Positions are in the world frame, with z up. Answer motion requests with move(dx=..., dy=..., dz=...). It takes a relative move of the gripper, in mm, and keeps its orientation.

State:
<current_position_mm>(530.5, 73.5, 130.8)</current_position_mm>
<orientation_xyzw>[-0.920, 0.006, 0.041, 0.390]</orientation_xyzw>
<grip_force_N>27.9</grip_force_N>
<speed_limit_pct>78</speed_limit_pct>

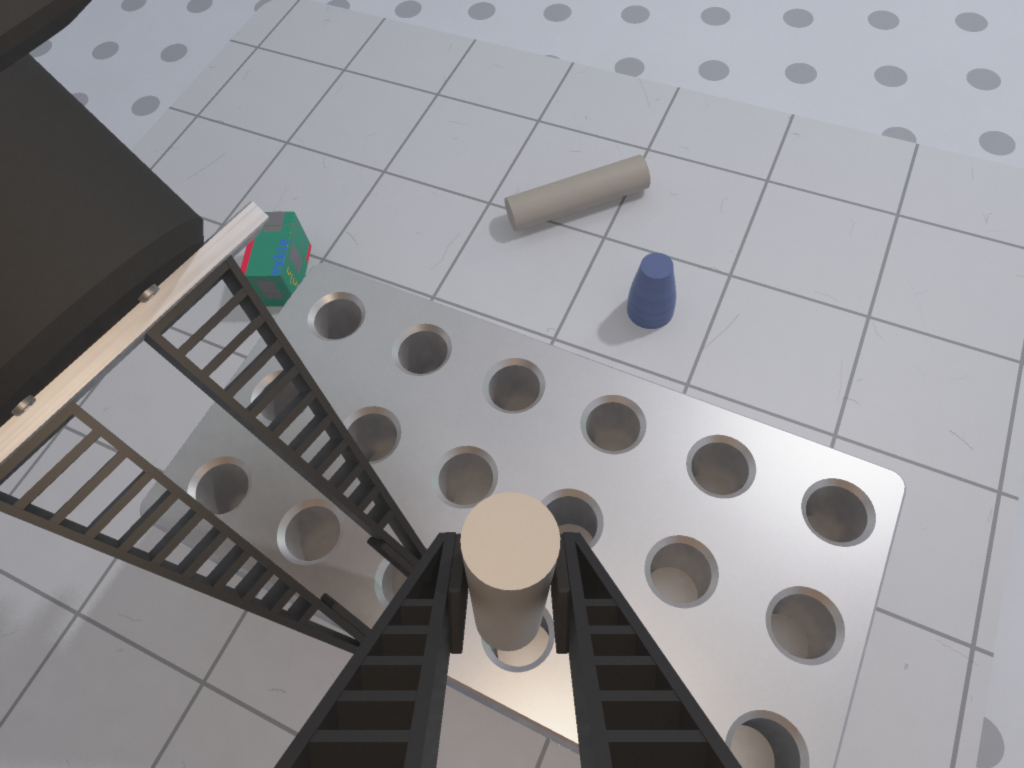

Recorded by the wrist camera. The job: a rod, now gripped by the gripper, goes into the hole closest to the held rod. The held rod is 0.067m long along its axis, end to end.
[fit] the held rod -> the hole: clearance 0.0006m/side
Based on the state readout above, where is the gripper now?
(530.5, 73.5, 130.8)

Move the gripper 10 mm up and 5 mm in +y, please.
move(dx=0.0, dy=5.0, dz=10.0)
